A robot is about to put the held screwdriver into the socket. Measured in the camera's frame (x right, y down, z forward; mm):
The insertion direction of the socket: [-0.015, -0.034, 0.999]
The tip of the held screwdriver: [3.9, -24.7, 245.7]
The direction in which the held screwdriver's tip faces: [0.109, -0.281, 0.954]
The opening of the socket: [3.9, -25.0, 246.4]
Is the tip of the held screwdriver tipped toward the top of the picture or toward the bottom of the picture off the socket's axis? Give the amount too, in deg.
Up, 14°
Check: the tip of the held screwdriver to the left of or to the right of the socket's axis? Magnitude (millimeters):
0.0 mm
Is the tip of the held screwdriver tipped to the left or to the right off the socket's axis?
Right
